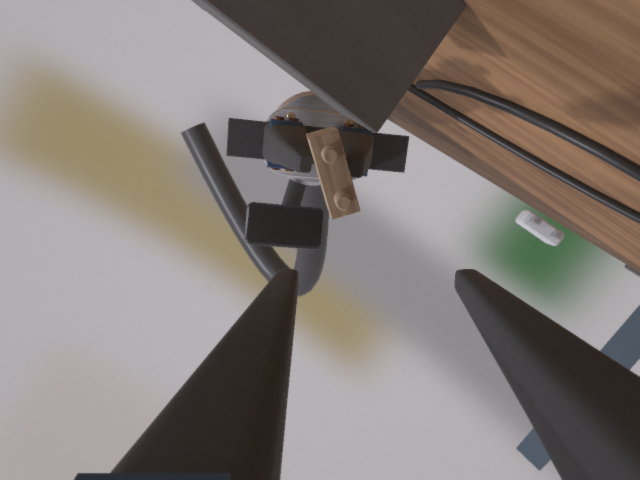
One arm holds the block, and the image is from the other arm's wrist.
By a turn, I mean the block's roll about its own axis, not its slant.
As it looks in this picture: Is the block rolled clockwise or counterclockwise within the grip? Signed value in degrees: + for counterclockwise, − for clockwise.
22

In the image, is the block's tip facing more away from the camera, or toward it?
toward

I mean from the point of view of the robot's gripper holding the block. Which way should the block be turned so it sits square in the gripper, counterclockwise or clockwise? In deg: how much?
22° counterclockwise

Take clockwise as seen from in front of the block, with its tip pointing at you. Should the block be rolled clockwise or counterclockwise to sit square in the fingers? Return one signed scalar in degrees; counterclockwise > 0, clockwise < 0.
-22

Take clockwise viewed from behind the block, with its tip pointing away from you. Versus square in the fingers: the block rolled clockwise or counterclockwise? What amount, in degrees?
22° clockwise
